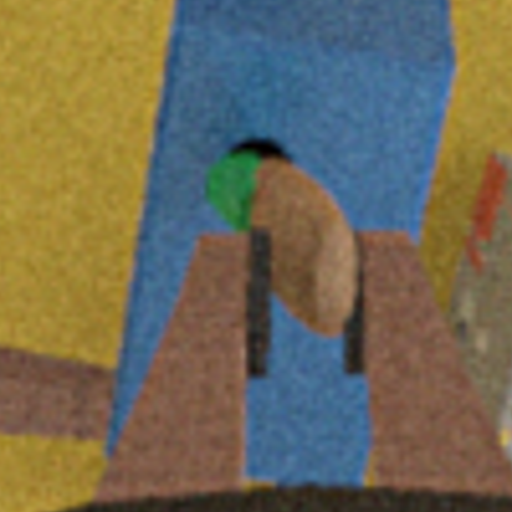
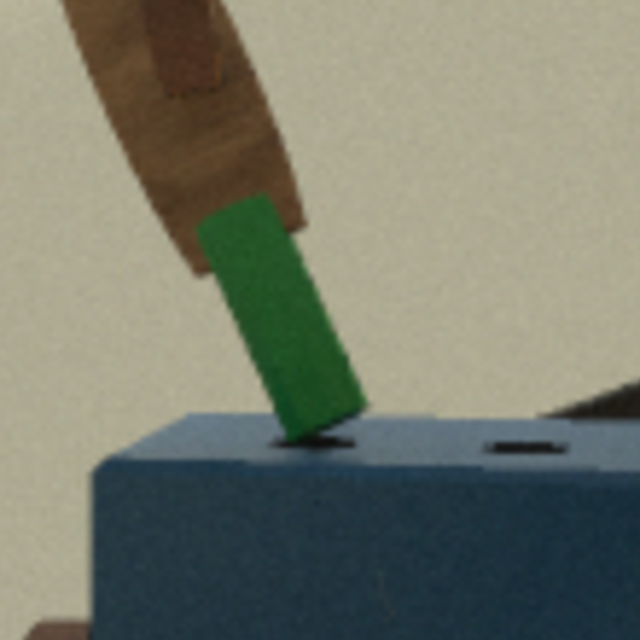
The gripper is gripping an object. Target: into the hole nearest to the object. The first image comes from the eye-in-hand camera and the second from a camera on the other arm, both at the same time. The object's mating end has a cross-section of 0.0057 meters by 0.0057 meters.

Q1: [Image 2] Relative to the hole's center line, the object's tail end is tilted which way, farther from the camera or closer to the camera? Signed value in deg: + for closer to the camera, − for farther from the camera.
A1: -14
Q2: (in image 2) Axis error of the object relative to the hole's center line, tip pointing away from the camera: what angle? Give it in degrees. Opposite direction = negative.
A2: -14
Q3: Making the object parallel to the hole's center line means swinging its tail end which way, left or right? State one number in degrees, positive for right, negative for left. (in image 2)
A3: 24
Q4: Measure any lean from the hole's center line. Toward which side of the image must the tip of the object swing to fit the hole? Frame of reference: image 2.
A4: Left
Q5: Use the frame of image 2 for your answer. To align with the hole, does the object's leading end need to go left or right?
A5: left
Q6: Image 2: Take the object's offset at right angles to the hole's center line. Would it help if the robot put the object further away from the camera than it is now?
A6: Yes
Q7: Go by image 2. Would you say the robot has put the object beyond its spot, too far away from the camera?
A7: No
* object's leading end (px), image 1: [236, 185]
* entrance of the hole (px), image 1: [258, 165]
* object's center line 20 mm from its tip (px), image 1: [280, 226]
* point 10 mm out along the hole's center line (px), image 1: [255, 231]
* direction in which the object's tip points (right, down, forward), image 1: [-0.18, 0.01, 0.98]
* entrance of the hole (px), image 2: [313, 443]
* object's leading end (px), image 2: [330, 425]
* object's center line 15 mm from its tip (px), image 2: [239, 224]
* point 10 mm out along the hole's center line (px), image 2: [313, 295]
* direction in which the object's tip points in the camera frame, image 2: [0.41, 0.89, -0.20]
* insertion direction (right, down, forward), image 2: [0.00, 1.00, 0.01]
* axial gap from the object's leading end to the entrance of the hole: 0.0015 m
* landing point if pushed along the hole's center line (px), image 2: [330, 447]
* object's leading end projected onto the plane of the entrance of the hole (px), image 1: [237, 176]
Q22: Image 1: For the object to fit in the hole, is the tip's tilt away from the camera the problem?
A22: Yes
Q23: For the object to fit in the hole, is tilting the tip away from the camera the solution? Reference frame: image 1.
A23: No
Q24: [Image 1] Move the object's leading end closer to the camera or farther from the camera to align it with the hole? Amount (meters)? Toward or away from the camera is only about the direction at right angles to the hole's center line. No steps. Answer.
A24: 0.0012 m closer
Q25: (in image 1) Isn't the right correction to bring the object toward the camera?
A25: Yes
